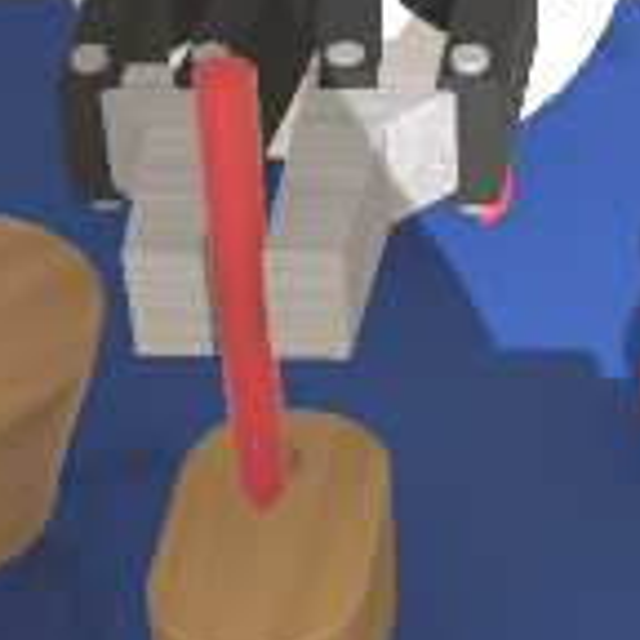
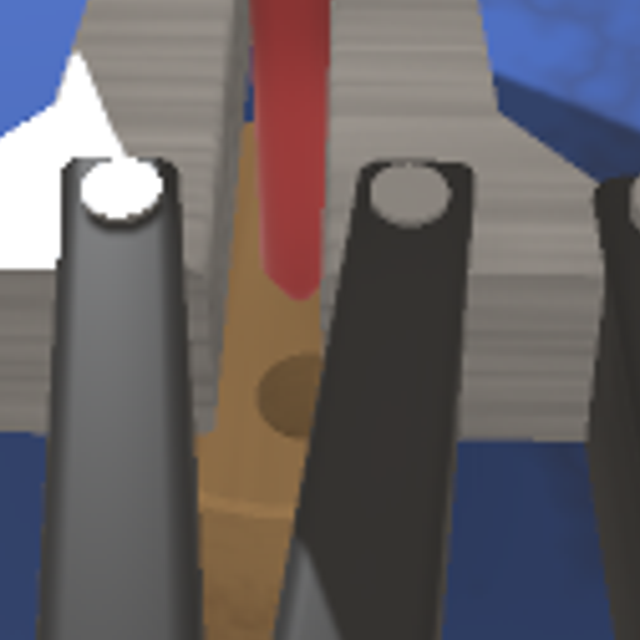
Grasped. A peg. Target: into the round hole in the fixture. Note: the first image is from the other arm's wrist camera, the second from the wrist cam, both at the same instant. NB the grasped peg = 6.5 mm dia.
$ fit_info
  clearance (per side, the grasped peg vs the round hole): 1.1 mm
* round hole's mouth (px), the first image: (267, 460)
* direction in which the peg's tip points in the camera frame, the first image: [0.01, 0.65, 0.76]
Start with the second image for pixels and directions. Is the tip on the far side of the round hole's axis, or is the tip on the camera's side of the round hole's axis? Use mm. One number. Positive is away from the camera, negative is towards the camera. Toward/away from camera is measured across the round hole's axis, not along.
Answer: 9.9
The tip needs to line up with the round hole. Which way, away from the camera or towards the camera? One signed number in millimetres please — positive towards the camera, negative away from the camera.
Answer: 9.9
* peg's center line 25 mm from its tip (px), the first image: (248, 343)
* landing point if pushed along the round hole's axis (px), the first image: (265, 513)
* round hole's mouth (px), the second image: (309, 395)
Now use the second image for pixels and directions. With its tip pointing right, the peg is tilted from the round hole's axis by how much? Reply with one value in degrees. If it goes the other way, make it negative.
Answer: 1
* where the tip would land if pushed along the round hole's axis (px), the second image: (300, 303)
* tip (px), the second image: (300, 291)
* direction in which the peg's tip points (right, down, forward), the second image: [0.00, 0.82, 0.57]
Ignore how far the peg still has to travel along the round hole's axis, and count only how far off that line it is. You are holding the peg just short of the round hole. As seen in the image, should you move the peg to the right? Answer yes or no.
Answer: Yes
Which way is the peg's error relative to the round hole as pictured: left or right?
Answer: Left
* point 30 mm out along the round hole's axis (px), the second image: (306, 123)
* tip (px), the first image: (264, 504)
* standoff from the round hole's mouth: 1.5 mm
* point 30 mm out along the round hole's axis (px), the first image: (247, 266)
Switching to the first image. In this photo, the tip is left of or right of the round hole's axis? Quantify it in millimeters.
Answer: 0.9 mm left
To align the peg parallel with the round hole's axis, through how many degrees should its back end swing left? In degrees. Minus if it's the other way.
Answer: 0
